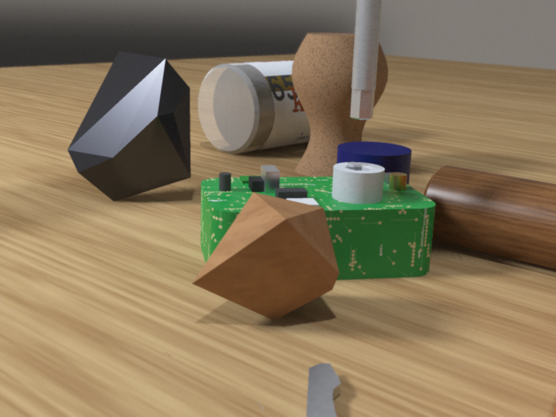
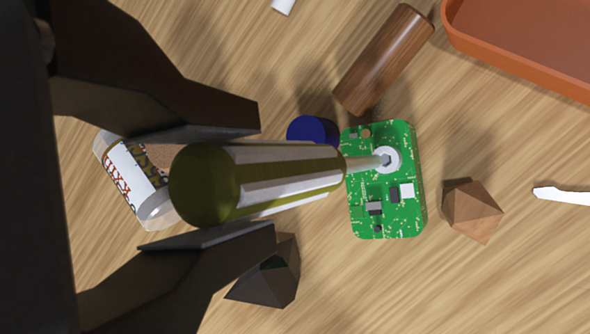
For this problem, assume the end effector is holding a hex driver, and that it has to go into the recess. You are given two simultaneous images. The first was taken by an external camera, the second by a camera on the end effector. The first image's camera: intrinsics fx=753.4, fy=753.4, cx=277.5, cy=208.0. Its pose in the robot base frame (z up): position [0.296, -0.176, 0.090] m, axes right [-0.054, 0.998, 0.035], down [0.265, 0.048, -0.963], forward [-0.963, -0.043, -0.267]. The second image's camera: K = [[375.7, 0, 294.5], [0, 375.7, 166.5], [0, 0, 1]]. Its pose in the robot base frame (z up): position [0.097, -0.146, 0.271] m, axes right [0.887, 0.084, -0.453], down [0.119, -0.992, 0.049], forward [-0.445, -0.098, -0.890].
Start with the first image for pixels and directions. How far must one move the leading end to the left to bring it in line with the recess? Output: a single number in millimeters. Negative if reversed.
-0.2
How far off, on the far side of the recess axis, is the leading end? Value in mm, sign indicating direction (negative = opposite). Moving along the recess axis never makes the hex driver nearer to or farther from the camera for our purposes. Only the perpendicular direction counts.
0.0
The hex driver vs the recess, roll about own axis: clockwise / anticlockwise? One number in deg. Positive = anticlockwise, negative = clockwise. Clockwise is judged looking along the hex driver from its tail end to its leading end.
0
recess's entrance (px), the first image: (359, 167)
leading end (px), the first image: (361, 118)
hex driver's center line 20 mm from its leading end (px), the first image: (365, 58)
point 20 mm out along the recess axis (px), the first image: (362, 109)
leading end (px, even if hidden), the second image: (377, 161)
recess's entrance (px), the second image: (384, 159)
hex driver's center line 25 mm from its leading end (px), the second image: (365, 162)
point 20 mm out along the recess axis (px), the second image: (376, 160)
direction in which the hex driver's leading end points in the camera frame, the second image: [0.45, -0.05, 0.89]
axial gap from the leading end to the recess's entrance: 17.0 mm
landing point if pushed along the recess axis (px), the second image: (384, 160)
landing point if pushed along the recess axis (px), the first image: (358, 167)
